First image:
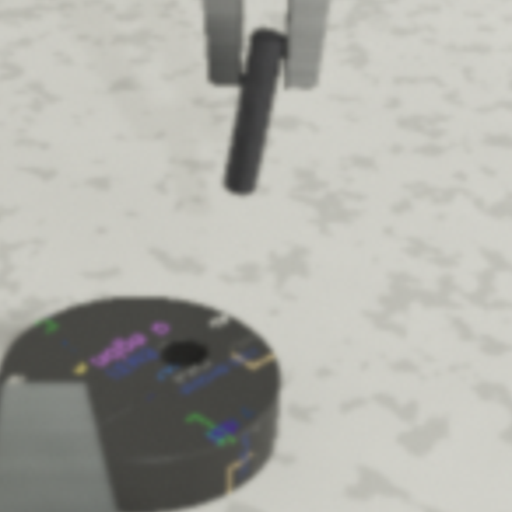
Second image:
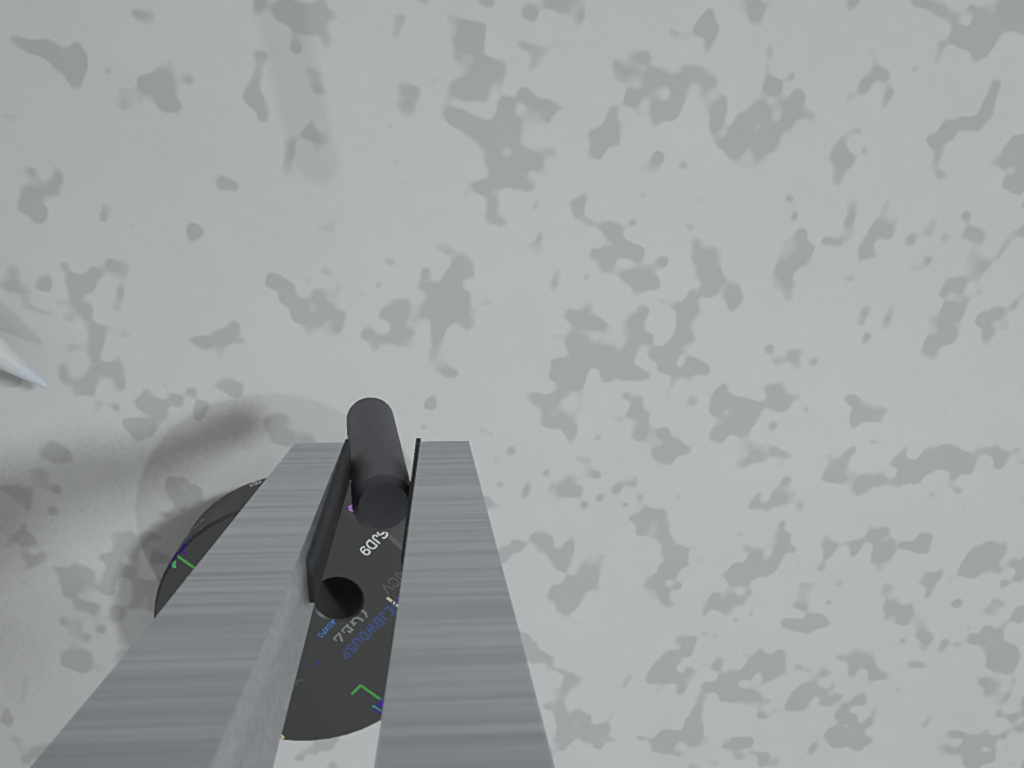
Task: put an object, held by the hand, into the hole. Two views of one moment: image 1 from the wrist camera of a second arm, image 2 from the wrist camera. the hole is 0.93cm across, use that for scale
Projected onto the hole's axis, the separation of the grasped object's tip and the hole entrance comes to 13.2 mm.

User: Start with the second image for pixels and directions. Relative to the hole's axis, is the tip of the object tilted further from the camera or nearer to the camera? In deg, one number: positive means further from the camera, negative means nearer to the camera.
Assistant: 6
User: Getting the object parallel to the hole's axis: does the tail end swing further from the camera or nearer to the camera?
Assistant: Further
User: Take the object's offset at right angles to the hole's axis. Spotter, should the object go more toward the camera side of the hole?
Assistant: No
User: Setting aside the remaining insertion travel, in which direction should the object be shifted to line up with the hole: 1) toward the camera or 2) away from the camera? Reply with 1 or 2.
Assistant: 2
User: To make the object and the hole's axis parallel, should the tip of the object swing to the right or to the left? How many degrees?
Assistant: 7 degrees right
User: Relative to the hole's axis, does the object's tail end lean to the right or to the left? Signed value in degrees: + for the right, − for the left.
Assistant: 7
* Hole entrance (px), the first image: (183, 352)
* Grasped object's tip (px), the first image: (238, 189)
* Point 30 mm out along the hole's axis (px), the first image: (184, 216)
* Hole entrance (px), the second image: (337, 599)
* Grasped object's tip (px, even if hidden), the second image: (370, 418)
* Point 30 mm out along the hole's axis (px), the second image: (311, 707)
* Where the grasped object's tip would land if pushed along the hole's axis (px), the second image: (377, 391)
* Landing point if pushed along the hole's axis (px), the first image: (236, 243)
